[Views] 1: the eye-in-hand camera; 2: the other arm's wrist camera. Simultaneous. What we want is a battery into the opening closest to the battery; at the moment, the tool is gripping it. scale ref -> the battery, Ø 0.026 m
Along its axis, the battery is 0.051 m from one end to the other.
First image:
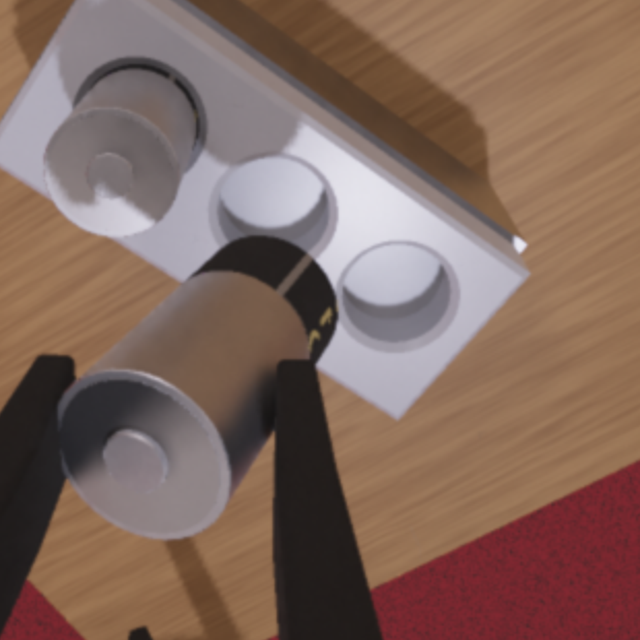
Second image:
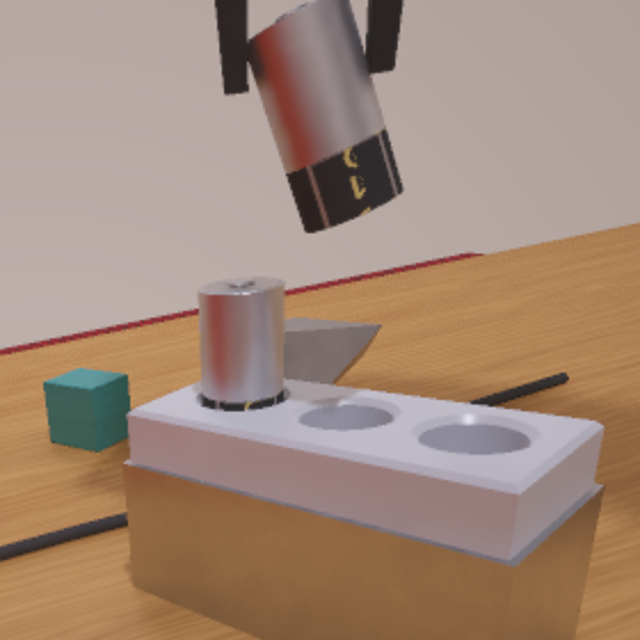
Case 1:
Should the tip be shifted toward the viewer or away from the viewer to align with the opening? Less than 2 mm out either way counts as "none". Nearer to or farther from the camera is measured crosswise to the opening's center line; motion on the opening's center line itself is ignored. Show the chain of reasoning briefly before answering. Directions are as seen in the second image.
The second image: tip at (353, 212), opening at (345, 412)
The first image: tip at (269, 302), opening at (273, 214)
Let g be the gap along the axis, d the offset away from the second image's camera, and s the offset to the right in the second image
s ≈ -0.1 mm
In the second image it looks 53.2 mm out along the axis: 0.95 g + 0.32 d = 53.2
In the first image it looks 15.7 mm out along the axis: 0.36 g - 0.93 d + 0.04 s = 15.7
Solving: g = 54.6 mm, d = 4.2 mm
So: toward
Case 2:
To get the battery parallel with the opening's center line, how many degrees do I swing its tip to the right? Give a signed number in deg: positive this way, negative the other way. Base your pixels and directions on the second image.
-19
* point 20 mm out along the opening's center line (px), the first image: (271, 247)
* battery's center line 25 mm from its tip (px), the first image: (213, 368)
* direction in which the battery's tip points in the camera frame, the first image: [0.32, -0.36, 0.88]
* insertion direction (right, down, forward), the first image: [0.00, -0.39, 0.92]
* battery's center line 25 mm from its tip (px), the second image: (324, 118)
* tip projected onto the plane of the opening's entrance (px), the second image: (345, 408)
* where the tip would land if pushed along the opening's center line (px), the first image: (274, 198)
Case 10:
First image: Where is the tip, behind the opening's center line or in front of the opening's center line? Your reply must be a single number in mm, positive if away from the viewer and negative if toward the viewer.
-4.1
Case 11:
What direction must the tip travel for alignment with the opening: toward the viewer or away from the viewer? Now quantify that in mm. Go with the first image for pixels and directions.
4.1 mm away
